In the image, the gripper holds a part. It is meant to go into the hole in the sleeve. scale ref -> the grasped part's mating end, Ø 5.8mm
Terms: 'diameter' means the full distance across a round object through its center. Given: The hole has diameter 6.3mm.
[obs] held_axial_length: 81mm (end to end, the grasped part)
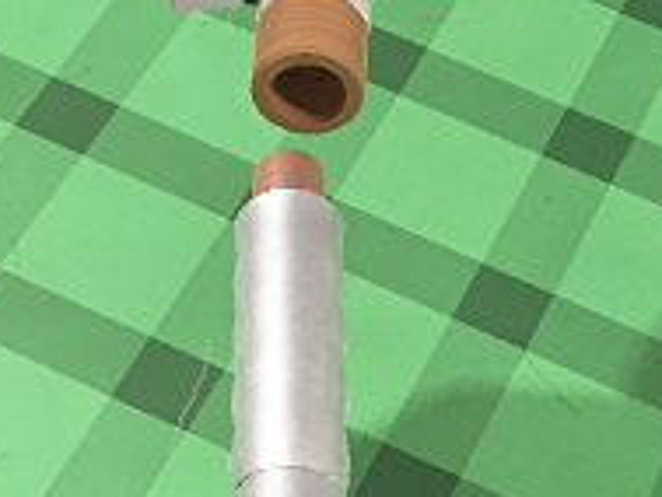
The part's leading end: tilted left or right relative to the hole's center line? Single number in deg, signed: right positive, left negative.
-3
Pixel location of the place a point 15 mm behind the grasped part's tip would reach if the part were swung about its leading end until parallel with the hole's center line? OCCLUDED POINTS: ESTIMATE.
(277, 326)
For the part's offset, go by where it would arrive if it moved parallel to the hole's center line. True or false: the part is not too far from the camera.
False
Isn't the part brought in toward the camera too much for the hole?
No
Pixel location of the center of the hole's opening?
(307, 95)
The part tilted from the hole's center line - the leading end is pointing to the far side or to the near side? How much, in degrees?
1 degree to the far side
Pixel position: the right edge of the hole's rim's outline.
(346, 98)
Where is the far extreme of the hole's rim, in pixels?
(305, 124)
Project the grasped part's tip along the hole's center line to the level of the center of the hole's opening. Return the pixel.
(295, 101)
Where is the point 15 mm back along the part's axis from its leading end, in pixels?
(289, 324)
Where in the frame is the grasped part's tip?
(289, 174)
